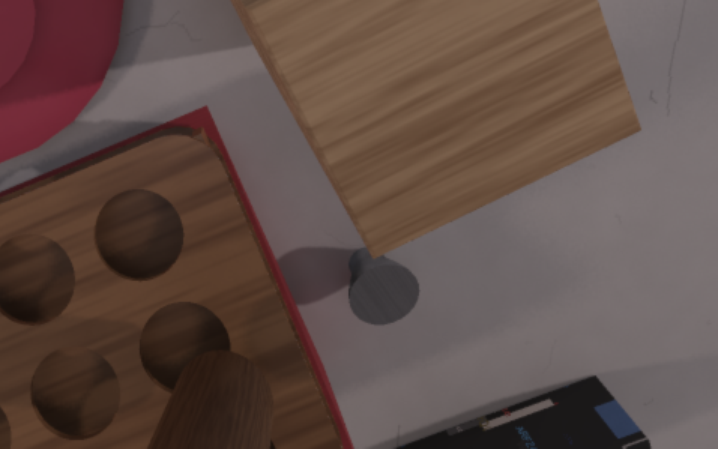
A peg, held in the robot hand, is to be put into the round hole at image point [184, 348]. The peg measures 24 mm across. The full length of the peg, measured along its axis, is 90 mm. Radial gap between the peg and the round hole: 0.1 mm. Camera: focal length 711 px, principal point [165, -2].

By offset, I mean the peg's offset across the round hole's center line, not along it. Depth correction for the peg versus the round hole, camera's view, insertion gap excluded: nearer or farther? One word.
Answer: nearer
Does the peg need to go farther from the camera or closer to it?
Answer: Closer to the camera, by 5.9 mm.
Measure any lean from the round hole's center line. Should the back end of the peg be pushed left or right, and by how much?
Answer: Right, 7.2°
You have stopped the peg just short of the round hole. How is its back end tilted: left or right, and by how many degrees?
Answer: Left, 7.2°
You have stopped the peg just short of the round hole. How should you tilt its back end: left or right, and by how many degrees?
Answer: Right, 7.2°
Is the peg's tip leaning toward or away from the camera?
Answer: It's leaning away from the camera.
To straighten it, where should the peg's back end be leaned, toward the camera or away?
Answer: It should be leaned away from the camera.
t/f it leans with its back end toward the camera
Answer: true
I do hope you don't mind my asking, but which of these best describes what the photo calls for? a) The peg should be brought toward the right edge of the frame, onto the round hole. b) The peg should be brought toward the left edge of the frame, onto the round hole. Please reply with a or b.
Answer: b
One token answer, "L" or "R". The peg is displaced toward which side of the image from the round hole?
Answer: R
